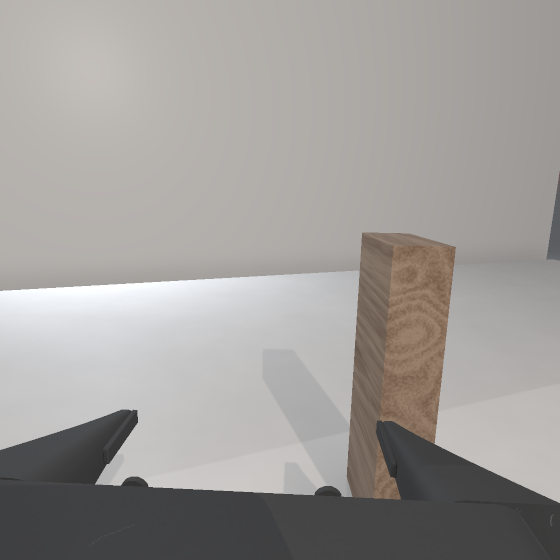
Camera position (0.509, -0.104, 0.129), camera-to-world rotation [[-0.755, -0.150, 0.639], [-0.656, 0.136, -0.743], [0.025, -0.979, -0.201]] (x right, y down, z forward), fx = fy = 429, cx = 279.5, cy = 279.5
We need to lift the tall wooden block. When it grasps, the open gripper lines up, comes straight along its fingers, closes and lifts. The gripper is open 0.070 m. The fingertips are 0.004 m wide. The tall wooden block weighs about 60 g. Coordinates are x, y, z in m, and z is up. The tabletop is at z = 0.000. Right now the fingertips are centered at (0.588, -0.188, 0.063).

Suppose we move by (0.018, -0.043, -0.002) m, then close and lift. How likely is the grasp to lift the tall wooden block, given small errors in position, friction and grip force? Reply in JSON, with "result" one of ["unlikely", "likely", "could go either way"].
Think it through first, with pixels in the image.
Open fingertips: (211, 364) and (387, 371)
Their height above the table: 0.061 m
Way in: a finger hits the tall wooden block at (403, 396).
Answer: {"result": "unlikely"}

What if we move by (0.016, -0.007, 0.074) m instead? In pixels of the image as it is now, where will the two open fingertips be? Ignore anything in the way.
(120, 159) and (356, 165)

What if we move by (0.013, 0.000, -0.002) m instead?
(116, 407) and (338, 416)

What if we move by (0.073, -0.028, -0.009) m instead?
(107, 354) and (259, 360)
